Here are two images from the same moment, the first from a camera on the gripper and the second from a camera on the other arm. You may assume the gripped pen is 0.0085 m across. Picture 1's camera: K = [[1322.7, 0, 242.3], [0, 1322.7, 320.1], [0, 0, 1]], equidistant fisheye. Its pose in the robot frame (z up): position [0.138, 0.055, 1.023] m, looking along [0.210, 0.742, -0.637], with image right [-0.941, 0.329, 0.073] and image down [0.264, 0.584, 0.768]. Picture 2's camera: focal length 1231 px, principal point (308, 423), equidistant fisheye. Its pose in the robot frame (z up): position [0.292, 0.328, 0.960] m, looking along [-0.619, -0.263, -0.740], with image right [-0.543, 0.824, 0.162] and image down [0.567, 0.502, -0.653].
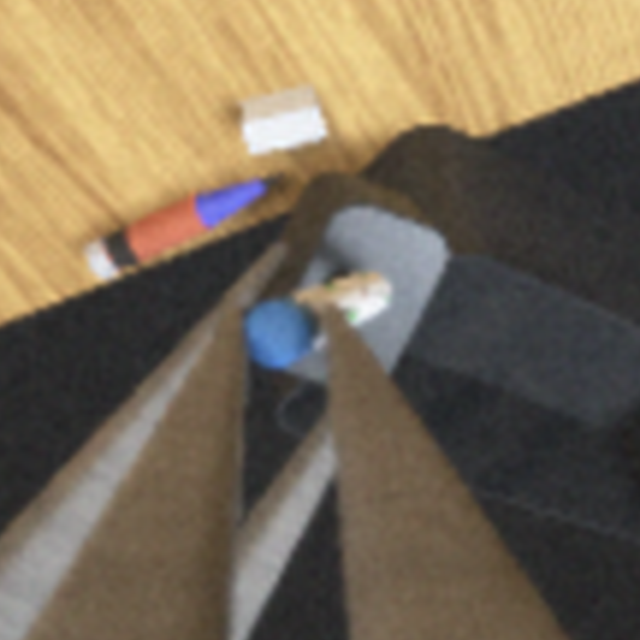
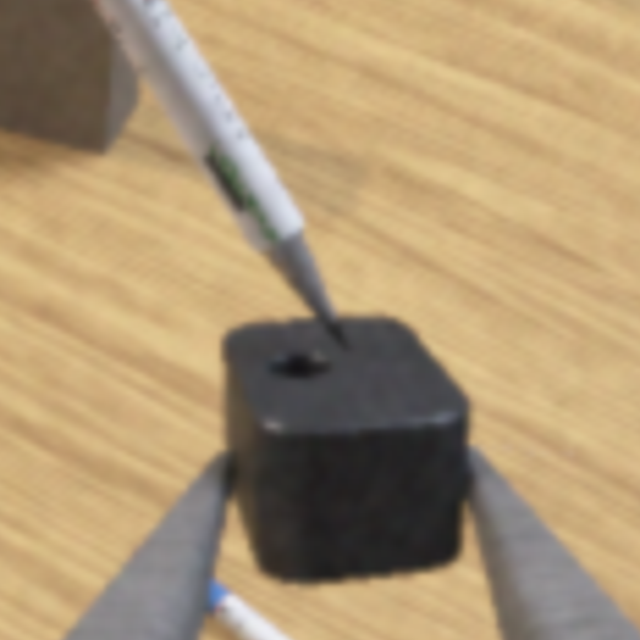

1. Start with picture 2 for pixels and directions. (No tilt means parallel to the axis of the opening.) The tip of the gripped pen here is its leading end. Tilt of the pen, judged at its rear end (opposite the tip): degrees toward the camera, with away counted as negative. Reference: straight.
-3°
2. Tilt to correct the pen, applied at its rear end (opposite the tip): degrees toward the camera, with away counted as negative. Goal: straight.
3°
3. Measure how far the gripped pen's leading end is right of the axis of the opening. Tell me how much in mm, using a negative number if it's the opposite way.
7.2
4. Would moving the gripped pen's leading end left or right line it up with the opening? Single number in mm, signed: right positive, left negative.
-7.2
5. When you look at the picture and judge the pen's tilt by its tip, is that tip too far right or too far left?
The tip is too far right.
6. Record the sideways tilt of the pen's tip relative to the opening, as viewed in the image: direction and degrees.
Right, 31°
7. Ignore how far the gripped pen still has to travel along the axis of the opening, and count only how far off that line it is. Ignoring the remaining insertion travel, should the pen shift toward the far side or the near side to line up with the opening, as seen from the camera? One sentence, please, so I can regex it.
It should shift toward the near side.
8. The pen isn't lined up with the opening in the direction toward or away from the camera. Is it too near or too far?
Too far
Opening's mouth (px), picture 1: (340, 291)
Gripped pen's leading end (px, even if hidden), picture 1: (380, 287)
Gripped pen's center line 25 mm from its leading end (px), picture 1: (366, 293)
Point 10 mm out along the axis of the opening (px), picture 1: (352, 309)
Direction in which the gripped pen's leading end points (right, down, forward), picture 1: [0.21, -0.07, 0.97]
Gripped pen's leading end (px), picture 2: (347, 349)
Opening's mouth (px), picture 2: (299, 364)
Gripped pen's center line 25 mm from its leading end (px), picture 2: (259, 206)
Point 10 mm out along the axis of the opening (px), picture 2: (298, 298)
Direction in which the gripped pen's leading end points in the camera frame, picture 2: [0.52, 0.80, 0.30]
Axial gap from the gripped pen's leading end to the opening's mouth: 0.3 mm
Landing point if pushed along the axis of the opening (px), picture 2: (347, 351)
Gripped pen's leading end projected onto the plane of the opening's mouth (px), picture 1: (379, 286)
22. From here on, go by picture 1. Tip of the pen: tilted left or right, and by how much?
Right by 23°
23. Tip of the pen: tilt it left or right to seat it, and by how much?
Left by 23°
